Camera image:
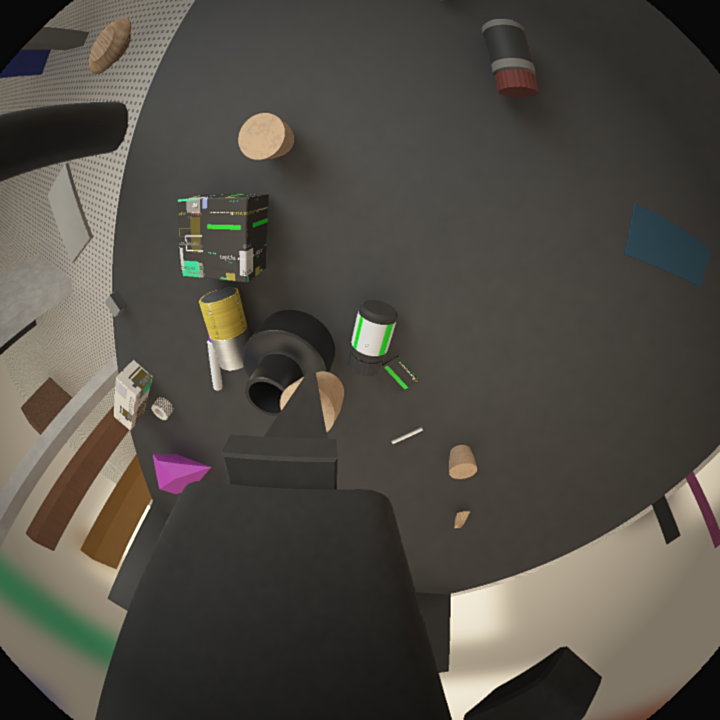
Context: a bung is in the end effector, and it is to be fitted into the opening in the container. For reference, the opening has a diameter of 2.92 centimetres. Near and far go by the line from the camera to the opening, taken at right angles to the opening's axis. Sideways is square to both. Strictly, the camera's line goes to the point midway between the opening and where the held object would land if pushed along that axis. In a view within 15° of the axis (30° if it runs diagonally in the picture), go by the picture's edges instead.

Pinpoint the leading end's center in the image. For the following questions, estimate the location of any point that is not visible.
[325, 390]
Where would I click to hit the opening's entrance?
[267, 398]
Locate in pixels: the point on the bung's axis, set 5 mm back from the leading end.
[322, 393]
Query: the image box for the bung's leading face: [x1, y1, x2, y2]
[307, 371, 344, 407]
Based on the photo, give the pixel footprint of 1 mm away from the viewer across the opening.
1.0
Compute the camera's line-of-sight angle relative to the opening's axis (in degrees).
49
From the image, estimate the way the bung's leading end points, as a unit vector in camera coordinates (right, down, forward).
[0.25, -0.29, 0.92]
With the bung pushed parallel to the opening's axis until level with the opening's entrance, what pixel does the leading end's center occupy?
[327, 383]
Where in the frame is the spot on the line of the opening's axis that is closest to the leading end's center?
[264, 404]
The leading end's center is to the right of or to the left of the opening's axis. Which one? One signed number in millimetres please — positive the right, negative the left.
31.5
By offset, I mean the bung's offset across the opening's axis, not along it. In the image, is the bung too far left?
No
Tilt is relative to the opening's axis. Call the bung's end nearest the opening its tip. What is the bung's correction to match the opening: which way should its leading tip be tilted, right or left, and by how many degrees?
Left, 14 degrees
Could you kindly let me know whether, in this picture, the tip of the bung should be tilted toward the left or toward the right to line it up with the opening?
The tip should be tilted toward the left.
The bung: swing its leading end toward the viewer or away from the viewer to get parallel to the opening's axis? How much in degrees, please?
12 deg toward
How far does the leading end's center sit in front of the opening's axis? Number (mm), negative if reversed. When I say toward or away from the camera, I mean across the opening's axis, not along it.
34.5
